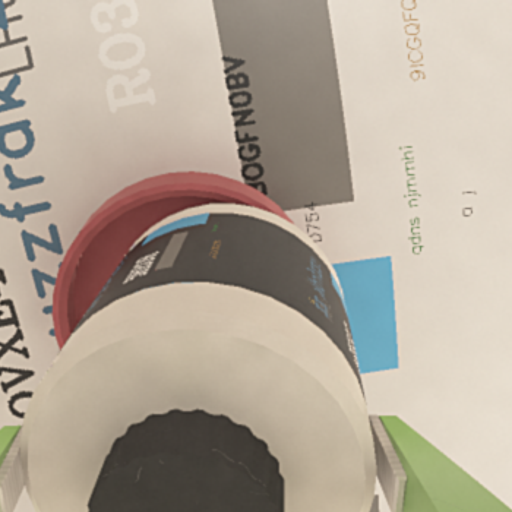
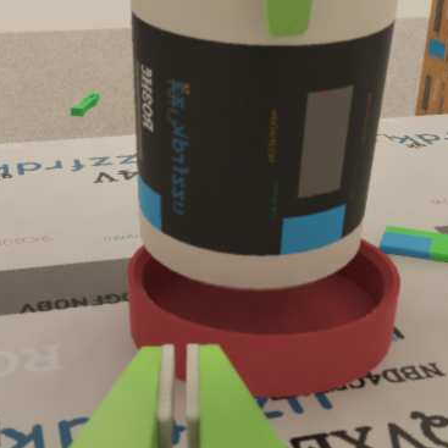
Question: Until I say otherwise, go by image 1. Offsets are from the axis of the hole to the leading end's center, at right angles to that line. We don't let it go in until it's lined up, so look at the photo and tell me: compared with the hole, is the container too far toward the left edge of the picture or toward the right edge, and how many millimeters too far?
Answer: Toward the right edge, 9.9 mm

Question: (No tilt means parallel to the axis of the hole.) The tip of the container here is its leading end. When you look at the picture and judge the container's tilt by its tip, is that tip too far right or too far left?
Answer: The tip is too far right.

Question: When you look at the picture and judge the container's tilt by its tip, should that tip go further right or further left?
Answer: The tip should go further left.

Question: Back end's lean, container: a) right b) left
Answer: b

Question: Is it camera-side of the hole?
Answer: Yes.

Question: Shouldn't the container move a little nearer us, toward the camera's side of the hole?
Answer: No

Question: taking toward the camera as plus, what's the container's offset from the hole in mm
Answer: +2.6 mm
